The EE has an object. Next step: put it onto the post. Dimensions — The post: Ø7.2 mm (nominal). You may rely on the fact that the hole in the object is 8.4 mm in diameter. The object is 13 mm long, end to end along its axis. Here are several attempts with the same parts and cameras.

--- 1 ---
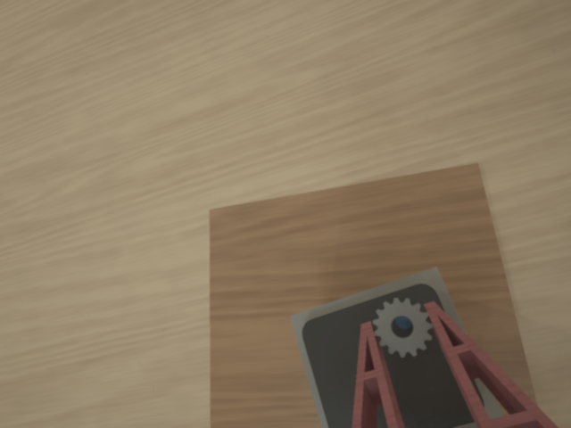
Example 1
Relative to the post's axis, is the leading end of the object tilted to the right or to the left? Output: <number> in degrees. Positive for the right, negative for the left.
0

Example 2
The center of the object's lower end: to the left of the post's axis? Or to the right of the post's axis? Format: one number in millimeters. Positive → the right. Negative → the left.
-1

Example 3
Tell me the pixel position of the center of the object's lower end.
[402, 326]

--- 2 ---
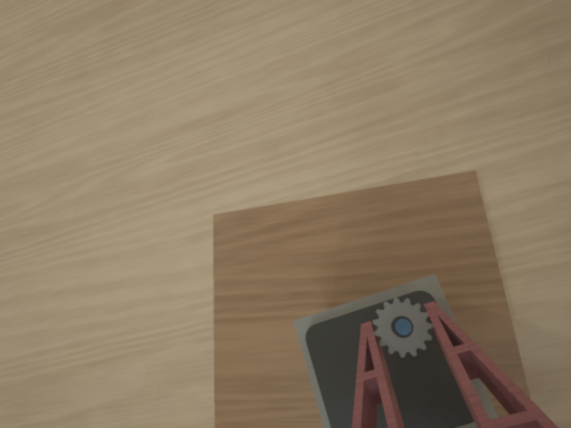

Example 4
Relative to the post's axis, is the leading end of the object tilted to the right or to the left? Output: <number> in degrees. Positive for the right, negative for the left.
0

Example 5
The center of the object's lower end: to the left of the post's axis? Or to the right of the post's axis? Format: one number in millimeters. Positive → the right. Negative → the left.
0

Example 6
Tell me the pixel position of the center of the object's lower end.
[402, 326]

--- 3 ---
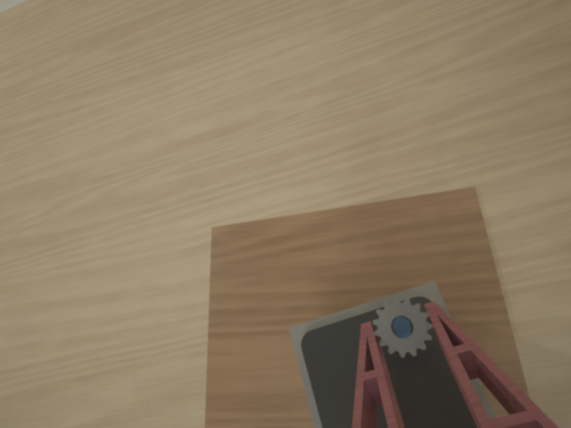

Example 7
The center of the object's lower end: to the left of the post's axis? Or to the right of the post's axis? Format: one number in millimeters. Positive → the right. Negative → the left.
0

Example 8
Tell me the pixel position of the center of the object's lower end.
[402, 326]

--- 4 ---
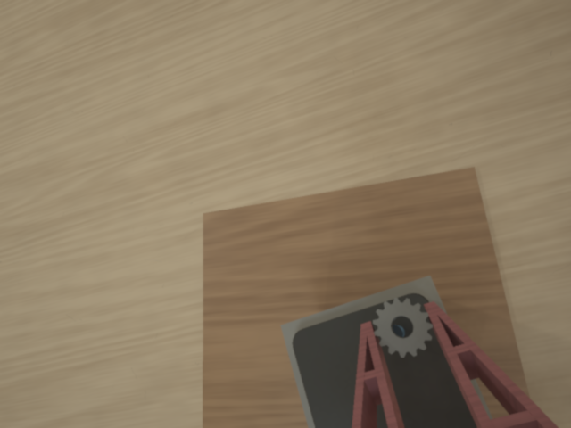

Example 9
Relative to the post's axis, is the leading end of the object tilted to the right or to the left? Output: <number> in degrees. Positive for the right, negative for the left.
0

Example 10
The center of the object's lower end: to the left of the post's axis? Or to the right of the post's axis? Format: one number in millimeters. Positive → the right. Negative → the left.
4

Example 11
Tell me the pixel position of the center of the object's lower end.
[402, 326]

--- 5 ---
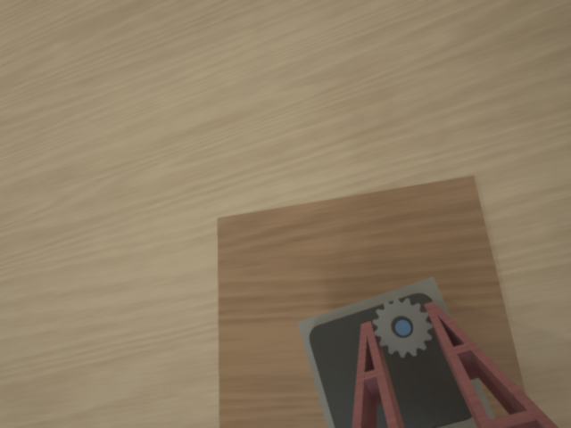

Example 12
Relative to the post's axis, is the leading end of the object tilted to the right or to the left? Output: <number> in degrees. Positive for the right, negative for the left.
0

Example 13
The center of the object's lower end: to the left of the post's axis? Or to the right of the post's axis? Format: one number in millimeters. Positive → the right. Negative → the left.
0

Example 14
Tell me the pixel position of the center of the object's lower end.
[402, 326]
